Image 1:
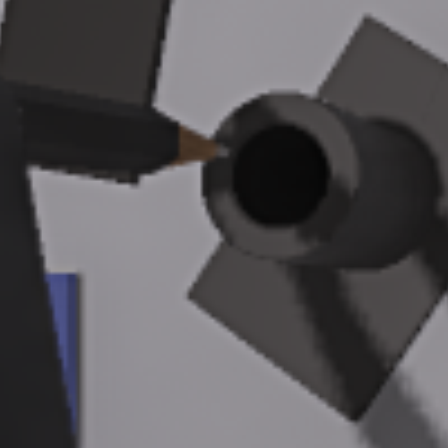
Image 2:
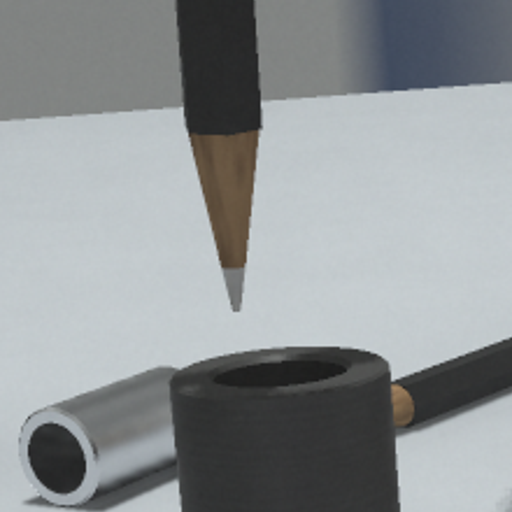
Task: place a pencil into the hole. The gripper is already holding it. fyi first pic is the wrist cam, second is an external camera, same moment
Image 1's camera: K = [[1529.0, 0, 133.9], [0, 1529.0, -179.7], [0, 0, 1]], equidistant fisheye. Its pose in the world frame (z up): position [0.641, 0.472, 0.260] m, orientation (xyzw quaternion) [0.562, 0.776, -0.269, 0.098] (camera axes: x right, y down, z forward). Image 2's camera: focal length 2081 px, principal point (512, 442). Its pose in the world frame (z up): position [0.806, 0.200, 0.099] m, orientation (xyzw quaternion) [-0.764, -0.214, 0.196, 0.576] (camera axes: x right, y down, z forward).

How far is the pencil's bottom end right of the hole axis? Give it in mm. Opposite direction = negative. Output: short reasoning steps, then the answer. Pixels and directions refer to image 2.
Leading end at (236, 310), hole at (279, 370)
Gap along the axis ≈ 8.2 mm
Pushed straight in, it lands at (242, 379)
Its miss has a component of 37.5 px left
Scale that way ≈ 8.6 px/mm
Offset = 37.5 / 8.6 = 4.4 mm
So: -4.4

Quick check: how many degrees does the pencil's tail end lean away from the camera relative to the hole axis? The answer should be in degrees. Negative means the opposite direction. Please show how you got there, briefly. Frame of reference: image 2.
If it were straight, the pencil would be seen about 79° from end-on
It's seen about 74° from end-on
Its tail end leans 79 - 74 = 5° closer to the camera, so its leading end points farther from the camera
So: -5

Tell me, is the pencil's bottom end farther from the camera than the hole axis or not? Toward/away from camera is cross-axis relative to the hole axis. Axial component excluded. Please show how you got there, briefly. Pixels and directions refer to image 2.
Image 2: leading end at (236, 310), hole at (279, 370)
Image 1: leading end at (226, 151), hole at (278, 175)
Let g be the gap along the axis, d the offset away from image 2's camera, and s the offset to the right in image 2
s ≈ -4.4 mm
In image 2 it looks 7.2 mm out along the axis: 0.98 g + 0.22 d = 7.2
In image 1 it looks 8.2 mm out along the axis: 0.38 g - 0.74 d - 0.55 s = 8.2
Solving: g = 8.2 mm, d = -3.6 mm
So: No
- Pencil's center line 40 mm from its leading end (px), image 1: (76, 130)
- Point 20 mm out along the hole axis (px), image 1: (224, 160)
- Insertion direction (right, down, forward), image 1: [0.45, 0.31, 0.84]
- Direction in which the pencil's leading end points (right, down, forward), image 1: [0.52, 0.25, 0.81]
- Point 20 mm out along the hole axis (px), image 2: (265, 201)
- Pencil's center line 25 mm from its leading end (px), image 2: (221, 94)
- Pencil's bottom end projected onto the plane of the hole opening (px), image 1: (248, 158)

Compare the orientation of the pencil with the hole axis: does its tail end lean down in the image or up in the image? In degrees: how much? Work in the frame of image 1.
Down, 4°

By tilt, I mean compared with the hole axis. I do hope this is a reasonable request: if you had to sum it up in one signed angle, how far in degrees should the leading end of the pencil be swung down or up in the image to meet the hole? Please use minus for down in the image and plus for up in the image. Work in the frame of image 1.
-4°
